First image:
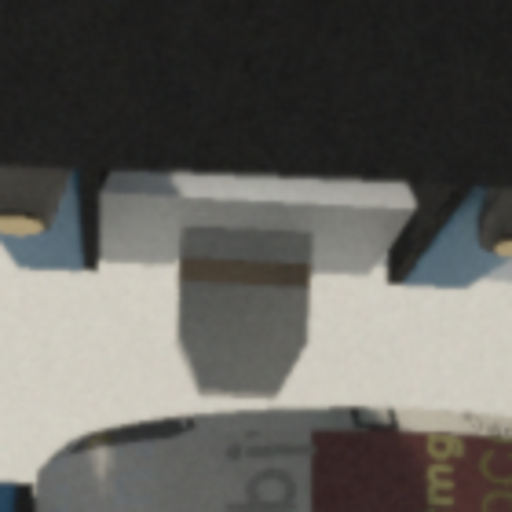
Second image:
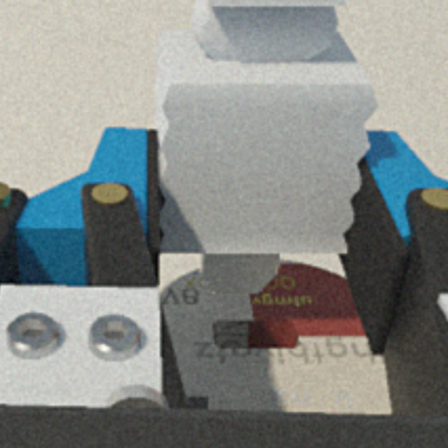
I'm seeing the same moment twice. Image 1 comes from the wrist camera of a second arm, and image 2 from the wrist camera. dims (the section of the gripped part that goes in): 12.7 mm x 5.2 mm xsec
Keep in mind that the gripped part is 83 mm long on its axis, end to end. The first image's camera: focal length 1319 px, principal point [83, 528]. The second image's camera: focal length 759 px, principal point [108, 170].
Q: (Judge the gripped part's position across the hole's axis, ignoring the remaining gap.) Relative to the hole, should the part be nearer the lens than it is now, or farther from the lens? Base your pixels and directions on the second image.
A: Nearer

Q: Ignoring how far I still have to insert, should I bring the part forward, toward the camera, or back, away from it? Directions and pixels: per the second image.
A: I should bring it forward.

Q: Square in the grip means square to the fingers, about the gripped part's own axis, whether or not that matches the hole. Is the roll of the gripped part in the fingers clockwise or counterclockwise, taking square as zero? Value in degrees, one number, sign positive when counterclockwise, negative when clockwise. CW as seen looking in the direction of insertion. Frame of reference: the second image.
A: +2

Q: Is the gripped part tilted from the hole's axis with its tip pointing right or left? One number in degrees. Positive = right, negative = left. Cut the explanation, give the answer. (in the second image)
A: -2

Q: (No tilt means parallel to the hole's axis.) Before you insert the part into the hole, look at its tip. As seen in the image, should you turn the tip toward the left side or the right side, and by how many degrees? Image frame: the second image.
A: The right side, 2 degrees

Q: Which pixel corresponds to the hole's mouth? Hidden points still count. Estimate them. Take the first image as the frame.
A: [278, 459]

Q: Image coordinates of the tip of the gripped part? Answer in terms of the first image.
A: [238, 394]

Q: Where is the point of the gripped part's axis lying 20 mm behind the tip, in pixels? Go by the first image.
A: [246, 195]

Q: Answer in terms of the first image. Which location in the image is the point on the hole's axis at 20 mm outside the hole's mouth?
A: [277, 251]

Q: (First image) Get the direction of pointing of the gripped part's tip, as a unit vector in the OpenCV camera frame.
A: [-0.05, 0.99, -0.10]

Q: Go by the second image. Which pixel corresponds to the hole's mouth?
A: [255, 334]

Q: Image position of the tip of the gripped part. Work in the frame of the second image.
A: [235, 287]

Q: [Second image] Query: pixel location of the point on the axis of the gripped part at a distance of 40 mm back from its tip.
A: [257, 76]

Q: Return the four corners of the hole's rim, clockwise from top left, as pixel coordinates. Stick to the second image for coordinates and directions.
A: [212, 319], [294, 319], [301, 348], [214, 348]

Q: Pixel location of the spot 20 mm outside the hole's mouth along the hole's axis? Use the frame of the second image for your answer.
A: [262, 241]

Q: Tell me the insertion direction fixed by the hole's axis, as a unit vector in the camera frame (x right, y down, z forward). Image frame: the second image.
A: [0.05, 0.85, 0.53]

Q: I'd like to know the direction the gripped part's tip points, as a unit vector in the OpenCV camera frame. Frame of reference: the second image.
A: [0.01, 0.85, 0.53]

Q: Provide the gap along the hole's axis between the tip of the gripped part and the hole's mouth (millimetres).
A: 7 mm

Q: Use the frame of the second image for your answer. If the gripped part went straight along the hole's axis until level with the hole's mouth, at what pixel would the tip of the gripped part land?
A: [233, 318]

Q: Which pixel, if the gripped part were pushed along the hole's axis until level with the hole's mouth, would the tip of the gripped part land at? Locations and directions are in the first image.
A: [238, 465]

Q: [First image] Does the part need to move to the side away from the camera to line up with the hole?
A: No

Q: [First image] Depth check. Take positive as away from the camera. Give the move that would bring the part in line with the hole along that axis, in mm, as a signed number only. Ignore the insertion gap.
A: -4
